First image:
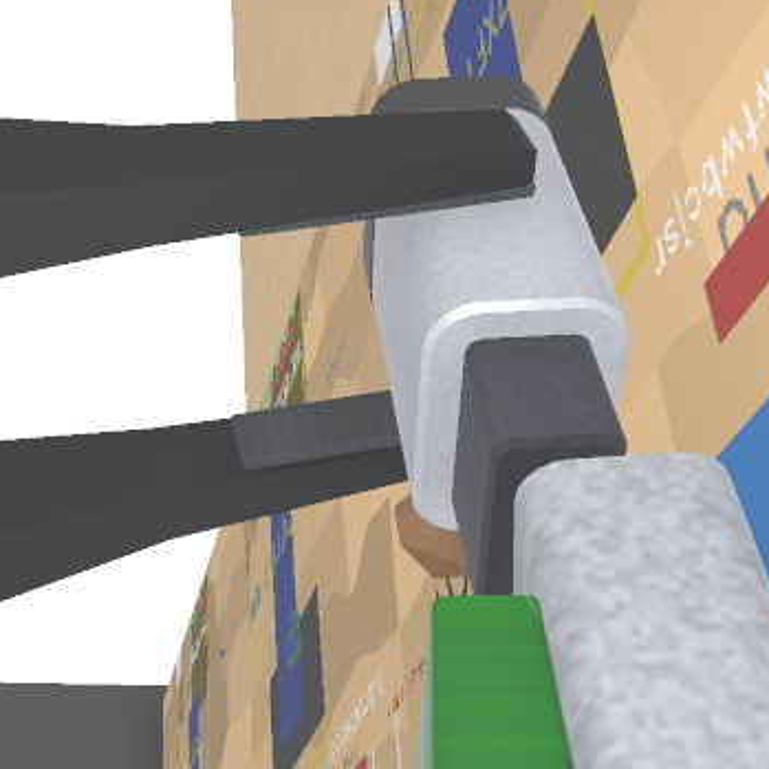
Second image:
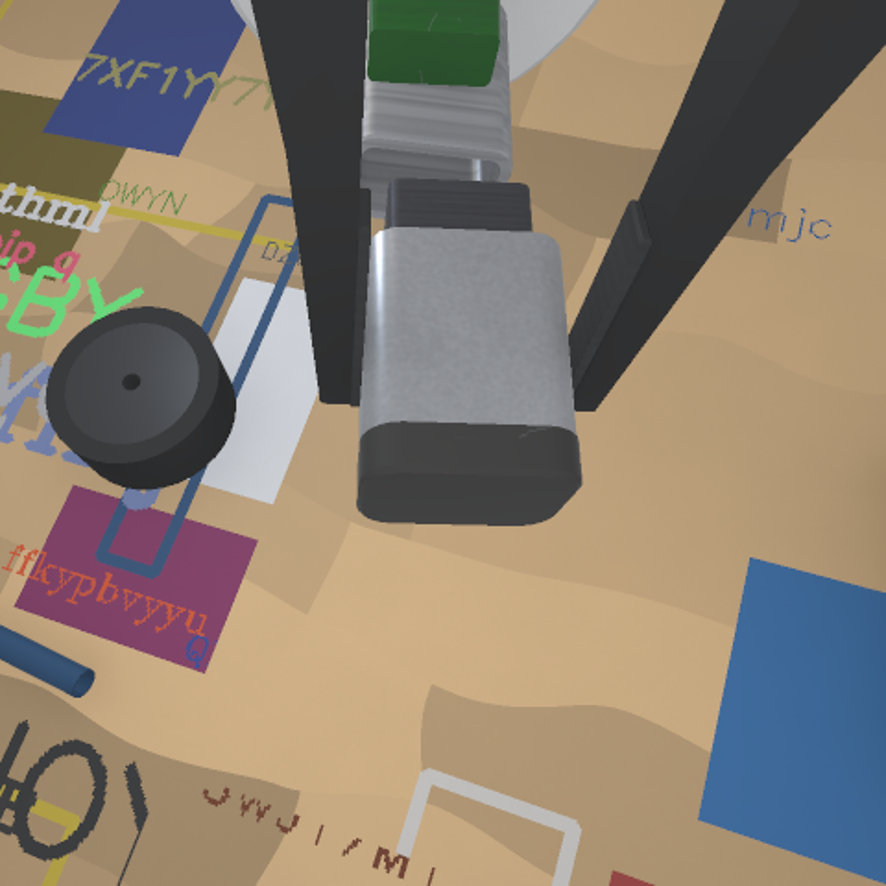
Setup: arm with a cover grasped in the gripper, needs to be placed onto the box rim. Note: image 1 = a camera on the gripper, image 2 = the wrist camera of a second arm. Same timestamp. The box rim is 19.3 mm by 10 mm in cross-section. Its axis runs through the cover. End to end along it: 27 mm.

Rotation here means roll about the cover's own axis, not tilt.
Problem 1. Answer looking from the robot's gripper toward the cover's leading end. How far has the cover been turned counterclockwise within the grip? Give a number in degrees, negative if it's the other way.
5
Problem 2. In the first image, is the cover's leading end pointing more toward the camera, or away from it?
away
